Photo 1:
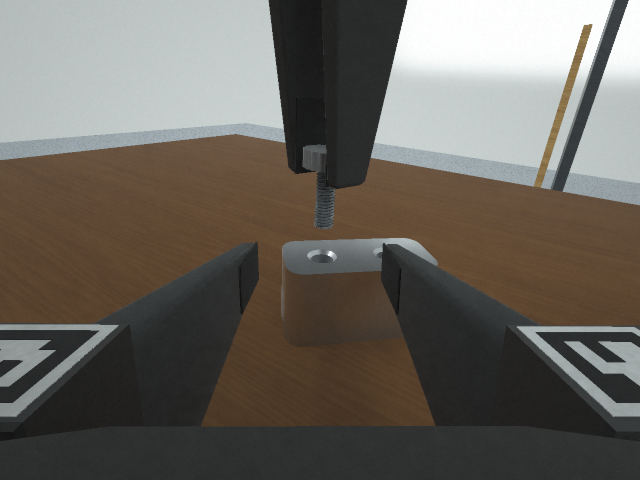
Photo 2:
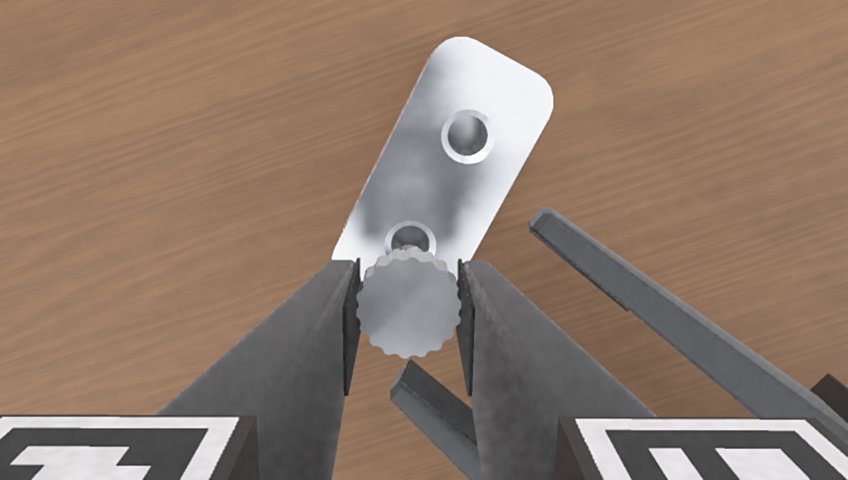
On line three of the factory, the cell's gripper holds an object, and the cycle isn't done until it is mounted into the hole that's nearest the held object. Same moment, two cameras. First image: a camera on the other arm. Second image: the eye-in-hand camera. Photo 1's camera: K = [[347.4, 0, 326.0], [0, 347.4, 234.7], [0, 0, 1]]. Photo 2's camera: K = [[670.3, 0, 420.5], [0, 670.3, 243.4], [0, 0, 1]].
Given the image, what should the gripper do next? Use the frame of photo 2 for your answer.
It's lined up and straight, so push it straight in.
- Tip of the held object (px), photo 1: [323, 225]
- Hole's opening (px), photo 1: [322, 256]
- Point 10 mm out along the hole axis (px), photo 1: [323, 234]
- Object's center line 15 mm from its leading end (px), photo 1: [325, 190]
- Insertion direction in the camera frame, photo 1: [-0.06, 0.91, 0.40]
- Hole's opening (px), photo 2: [410, 245]
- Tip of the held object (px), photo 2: [409, 261]
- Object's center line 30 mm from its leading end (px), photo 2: [408, 306]
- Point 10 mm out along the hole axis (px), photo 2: [410, 256]
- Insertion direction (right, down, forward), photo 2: [-0.01, -0.24, 0.97]
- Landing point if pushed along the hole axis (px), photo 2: [409, 245]
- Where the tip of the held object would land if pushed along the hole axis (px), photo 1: [321, 255]
